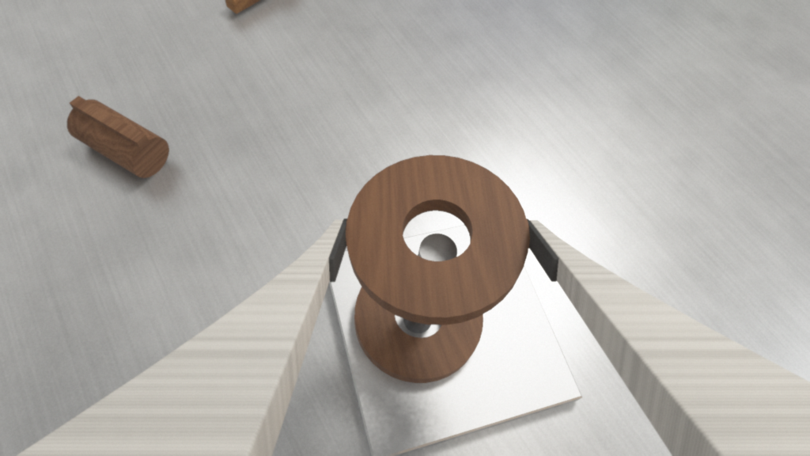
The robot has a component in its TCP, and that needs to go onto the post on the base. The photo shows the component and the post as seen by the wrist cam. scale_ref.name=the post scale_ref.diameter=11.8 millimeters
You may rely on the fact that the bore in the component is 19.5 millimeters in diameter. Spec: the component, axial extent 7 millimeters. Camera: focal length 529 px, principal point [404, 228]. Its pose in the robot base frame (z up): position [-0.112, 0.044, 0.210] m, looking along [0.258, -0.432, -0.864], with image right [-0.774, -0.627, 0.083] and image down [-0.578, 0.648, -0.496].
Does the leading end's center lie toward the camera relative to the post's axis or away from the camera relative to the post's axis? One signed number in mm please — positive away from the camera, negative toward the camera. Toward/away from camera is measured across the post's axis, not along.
-1.9

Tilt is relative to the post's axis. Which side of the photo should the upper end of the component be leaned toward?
The right.

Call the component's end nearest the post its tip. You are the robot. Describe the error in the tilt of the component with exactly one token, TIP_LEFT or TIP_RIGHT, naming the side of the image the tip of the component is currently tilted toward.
TIP_RIGHT

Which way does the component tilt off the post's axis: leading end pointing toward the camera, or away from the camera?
Away

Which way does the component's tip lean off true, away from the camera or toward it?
Away

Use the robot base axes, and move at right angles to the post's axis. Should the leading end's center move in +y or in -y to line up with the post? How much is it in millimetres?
2.3 mm -y

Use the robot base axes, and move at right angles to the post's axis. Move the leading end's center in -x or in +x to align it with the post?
-x

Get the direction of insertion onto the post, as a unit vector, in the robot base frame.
[0.00, 0.00, -1.00]

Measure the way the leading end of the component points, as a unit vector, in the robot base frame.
[-0.05, -0.07, -1.00]

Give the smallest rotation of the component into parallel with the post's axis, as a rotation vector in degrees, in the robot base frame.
[4, -3, 0]

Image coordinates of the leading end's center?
[436, 240]

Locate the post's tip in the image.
[438, 249]

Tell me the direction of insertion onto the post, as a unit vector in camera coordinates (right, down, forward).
[-0.08, 0.50, 0.86]

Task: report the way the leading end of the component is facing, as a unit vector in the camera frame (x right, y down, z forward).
[0.00, 0.48, 0.88]

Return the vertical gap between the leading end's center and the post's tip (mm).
8.7

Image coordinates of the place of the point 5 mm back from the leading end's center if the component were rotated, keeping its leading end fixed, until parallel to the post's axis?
[438, 231]

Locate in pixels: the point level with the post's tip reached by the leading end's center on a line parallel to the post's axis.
[432, 253]

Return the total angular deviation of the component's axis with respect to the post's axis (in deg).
5.0
